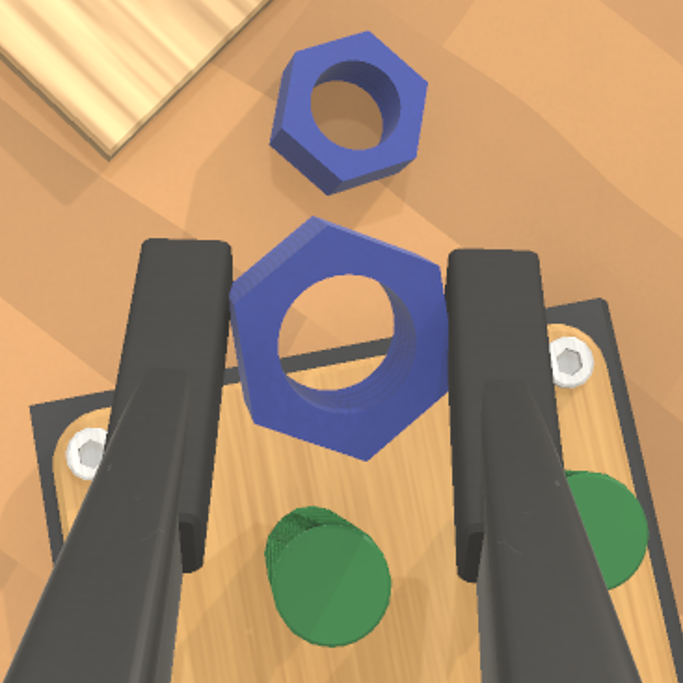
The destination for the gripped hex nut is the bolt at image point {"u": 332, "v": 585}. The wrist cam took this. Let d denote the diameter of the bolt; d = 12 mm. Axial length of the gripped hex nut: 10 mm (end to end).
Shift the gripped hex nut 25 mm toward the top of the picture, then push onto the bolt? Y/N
No. That move goes the wrong way. Tilt the gripped hex nut's rear end 5.6 degrees left and 14.3 degrees toward the top of the picture, pivoting on its leading end. Shift the gripped hex nut 25 mm toward the bottom of the picture. Then slide it straight on.

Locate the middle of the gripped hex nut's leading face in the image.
[330, 325]

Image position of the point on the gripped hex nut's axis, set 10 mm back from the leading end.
[347, 344]

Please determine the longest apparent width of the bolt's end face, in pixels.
123

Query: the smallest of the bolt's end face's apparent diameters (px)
117

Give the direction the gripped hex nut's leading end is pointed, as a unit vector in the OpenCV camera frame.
[-0.15, -0.06, 0.99]

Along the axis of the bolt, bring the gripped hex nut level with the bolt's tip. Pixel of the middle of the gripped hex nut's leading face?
[328, 328]

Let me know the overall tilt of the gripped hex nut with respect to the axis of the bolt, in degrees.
15.4
